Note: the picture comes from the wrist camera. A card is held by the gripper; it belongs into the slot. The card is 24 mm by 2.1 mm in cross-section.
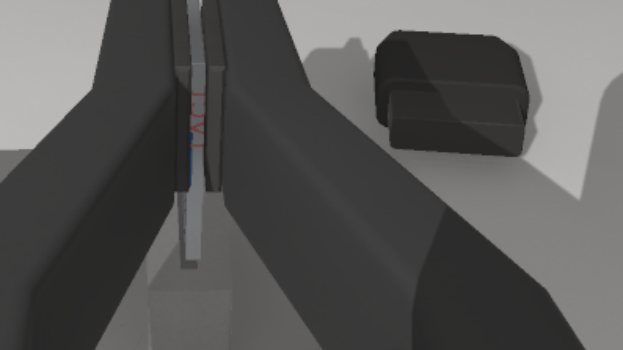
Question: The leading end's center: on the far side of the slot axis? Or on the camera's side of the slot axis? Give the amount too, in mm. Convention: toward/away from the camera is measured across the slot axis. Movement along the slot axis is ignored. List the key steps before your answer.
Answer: Leading end at [189, 210], slot at [186, 219]
Gap along the axis ≈ 5.5 mm
Pushed straight in, it lands at [189, 240]
Its miss has a component of 21.3 px towards the camera
Scale that way ≈ 3.96 px/mm
Offset = 21.3 / 3.96 = 5.4 mm
Final answer: camera's side, 5.4 mm
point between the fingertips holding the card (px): [192, 51]
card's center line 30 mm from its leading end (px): [193, 33]
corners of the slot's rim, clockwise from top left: [176, 174], [191, 174], [197, 269], [180, 269]
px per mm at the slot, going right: 6.4
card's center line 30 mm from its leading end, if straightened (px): [192, 33]
